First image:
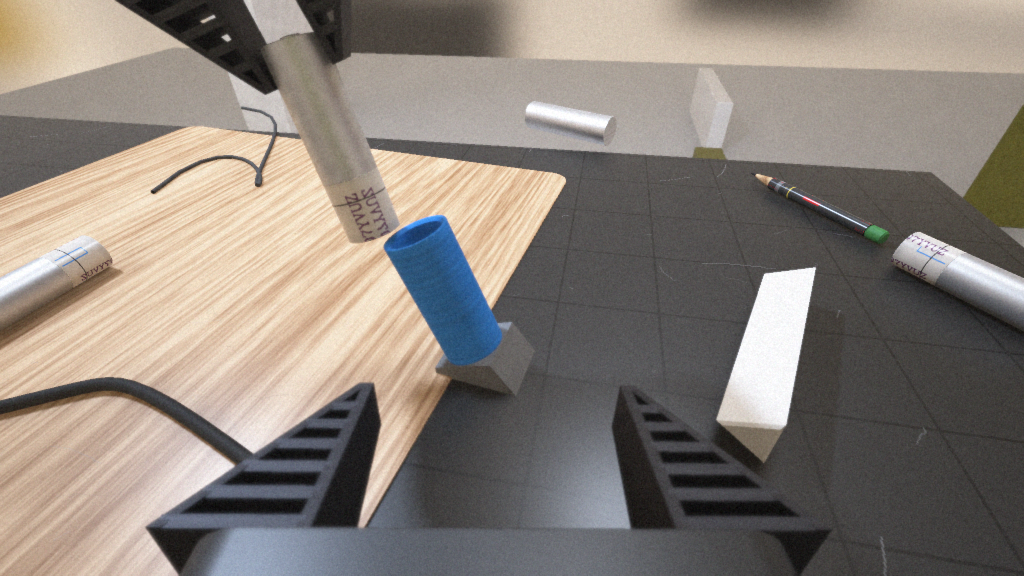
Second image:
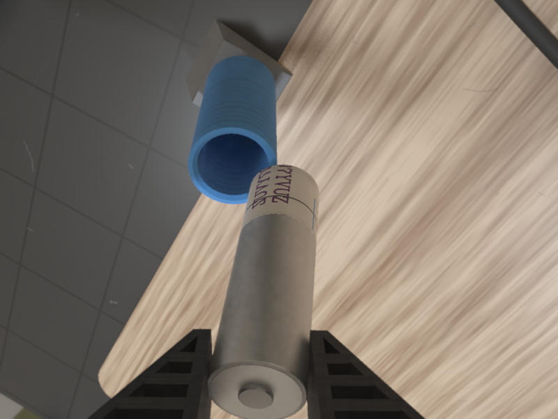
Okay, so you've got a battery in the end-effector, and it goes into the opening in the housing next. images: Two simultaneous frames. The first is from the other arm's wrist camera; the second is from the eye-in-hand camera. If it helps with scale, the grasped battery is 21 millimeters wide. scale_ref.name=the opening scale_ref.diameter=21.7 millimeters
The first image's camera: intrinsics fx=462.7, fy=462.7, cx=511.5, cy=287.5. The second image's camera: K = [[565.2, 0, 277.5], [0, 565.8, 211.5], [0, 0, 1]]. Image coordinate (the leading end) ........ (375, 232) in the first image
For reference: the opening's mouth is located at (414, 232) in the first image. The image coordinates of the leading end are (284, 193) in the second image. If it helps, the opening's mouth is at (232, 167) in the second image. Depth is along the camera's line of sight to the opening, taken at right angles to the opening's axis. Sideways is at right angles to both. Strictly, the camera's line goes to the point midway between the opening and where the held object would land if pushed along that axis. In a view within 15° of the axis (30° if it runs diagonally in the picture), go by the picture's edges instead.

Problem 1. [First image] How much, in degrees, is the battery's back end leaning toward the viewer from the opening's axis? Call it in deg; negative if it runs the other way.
-1
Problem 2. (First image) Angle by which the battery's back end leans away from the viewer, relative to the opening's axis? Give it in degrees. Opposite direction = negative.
1
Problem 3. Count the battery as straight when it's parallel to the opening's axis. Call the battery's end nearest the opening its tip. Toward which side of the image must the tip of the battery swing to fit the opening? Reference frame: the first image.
Right
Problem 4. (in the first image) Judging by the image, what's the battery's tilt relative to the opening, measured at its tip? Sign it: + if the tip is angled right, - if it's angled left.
-6°
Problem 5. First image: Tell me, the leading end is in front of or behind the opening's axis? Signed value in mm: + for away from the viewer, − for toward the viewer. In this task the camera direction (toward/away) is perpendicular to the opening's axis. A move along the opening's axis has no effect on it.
10
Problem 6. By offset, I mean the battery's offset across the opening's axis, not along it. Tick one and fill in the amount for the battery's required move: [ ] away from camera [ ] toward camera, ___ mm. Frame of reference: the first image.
Toward camera, 10 mm
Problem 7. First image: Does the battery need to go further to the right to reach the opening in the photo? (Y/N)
Y
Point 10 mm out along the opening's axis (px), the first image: (402, 209)
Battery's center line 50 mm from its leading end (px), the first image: (318, 102)
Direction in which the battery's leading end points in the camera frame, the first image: [0.27, 0.86, 0.44]
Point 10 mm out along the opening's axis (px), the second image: (230, 185)
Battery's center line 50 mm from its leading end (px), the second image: (266, 319)
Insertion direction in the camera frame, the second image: [-0.01, -0.58, 0.82]
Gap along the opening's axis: 4 mm
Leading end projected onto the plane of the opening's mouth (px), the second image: (284, 185)
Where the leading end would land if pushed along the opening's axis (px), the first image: (380, 241)
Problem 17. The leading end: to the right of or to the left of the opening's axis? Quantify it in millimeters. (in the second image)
Right, 16 mm
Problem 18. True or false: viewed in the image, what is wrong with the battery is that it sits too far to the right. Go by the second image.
True
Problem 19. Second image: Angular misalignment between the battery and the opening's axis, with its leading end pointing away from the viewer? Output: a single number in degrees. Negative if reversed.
-3
